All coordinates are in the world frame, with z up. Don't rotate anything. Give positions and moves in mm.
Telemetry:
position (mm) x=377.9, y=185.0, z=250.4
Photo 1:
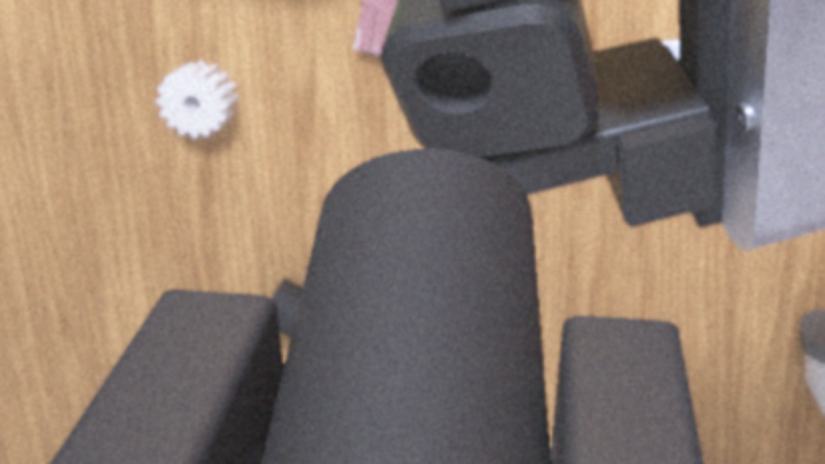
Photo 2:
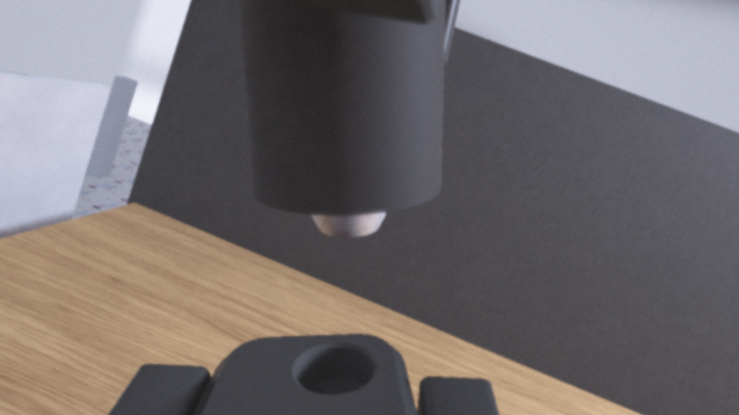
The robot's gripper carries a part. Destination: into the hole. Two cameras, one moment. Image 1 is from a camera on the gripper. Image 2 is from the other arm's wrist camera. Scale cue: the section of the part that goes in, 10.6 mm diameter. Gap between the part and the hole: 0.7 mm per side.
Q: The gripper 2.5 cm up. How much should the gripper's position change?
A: x=0.0, y=0.0, z=25.0
